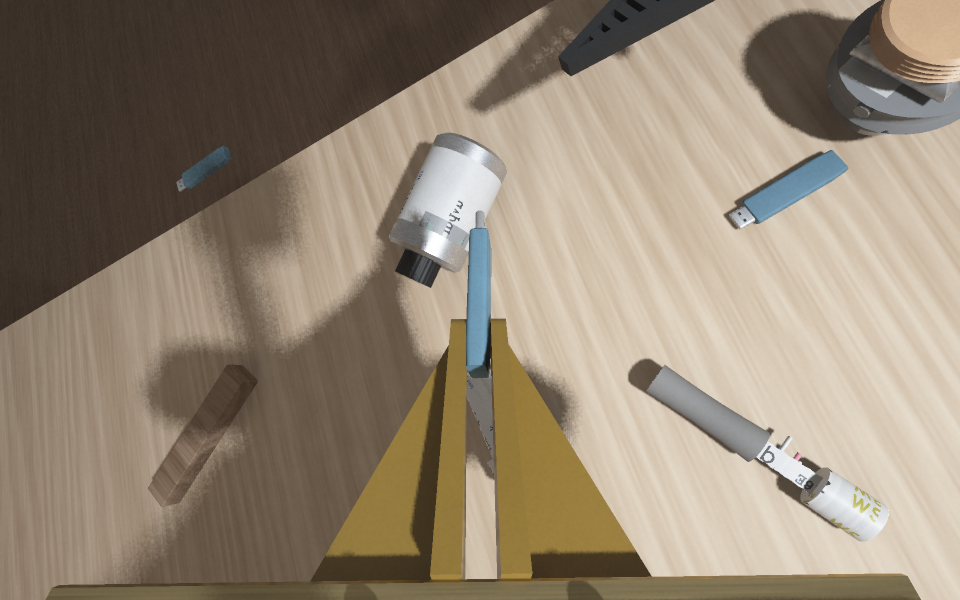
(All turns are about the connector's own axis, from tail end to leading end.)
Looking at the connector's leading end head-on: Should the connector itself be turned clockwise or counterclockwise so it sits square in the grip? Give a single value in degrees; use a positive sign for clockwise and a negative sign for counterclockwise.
-6

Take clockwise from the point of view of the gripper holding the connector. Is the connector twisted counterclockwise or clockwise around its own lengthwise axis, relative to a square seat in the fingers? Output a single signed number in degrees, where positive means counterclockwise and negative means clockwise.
6

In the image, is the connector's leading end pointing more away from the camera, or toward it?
away

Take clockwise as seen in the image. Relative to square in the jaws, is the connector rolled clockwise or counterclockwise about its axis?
counterclockwise
